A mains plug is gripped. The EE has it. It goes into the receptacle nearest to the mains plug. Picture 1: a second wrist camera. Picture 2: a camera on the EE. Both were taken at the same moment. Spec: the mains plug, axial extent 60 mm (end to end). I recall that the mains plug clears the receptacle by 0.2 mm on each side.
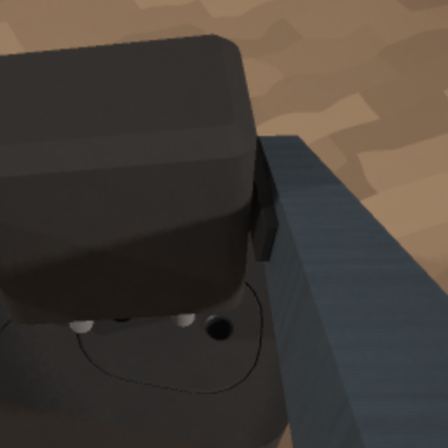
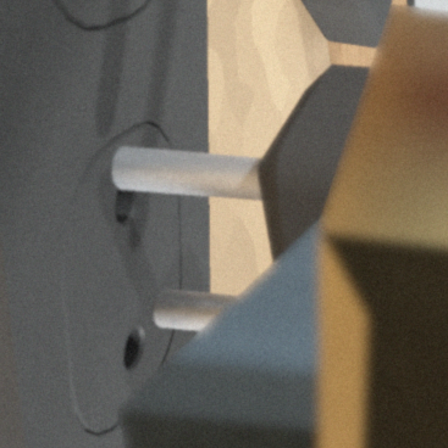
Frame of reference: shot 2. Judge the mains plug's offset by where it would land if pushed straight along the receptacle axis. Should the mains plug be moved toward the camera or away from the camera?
away from the camera

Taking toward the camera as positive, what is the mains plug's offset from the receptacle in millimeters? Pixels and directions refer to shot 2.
6.3 mm

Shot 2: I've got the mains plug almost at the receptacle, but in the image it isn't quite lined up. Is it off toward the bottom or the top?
top

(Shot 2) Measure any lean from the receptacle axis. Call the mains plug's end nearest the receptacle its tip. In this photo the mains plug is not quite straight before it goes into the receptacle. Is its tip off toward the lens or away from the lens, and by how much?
Away from the lens, 3.7°

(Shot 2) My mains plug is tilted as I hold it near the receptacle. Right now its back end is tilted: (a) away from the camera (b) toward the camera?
b

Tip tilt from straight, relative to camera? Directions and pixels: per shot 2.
3.7° away from the camera.

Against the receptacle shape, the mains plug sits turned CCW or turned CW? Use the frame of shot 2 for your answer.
CCW

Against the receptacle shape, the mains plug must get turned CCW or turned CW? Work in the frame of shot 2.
CW

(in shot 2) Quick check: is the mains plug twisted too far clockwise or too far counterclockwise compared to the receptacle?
counterclockwise

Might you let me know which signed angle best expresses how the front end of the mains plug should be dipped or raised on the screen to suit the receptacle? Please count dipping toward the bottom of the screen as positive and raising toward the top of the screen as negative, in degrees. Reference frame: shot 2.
-3.3°
